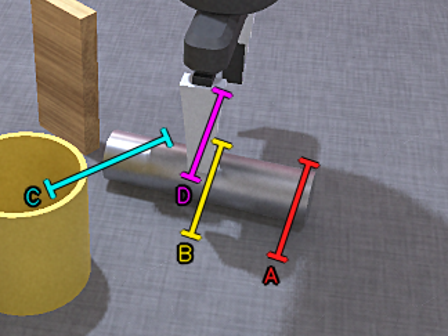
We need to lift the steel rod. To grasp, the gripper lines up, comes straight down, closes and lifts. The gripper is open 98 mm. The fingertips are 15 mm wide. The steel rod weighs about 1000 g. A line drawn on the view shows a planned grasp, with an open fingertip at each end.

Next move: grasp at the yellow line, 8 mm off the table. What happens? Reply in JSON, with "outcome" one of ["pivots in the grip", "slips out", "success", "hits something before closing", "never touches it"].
{"outcome": "success"}
